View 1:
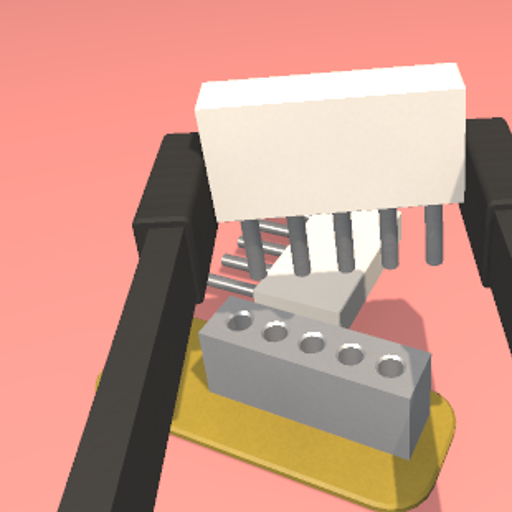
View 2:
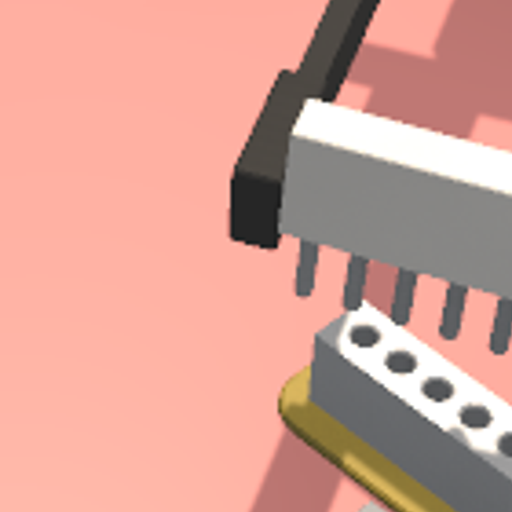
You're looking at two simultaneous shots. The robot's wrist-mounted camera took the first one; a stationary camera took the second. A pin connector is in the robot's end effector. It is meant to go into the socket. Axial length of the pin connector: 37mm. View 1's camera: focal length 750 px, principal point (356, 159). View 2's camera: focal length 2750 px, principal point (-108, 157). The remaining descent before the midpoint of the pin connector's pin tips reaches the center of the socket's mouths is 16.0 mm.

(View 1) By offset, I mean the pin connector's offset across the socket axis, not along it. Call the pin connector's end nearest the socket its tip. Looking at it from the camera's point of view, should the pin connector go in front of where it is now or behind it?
front
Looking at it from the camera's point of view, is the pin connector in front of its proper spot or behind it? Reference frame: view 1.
behind
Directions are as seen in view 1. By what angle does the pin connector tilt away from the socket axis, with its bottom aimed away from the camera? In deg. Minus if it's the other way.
1
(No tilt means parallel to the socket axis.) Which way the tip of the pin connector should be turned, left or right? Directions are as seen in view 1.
It should be turned to the left.
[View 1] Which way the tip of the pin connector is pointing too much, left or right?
It points too much to the right.
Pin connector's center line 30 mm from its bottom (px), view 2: (424, 184)
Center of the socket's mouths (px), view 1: (312, 342)
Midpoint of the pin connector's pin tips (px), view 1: (346, 267)
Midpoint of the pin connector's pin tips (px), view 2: (399, 318)
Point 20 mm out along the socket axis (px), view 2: (450, 305)
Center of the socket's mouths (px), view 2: (437, 388)
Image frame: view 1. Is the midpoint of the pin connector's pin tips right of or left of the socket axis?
Right
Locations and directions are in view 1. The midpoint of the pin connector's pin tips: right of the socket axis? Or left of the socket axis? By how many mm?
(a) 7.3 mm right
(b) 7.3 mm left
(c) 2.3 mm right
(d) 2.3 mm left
a
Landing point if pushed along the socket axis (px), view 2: (391, 385)
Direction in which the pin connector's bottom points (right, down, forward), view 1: [0.06, 0.85, 0.53]
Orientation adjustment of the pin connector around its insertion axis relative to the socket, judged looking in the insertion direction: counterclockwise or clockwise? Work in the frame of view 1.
clockwise
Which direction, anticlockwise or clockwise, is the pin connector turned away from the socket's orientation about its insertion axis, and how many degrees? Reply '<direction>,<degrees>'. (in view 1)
anticlockwise,26
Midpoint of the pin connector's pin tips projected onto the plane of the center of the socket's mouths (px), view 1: (349, 333)
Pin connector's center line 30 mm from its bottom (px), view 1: (333, 123)
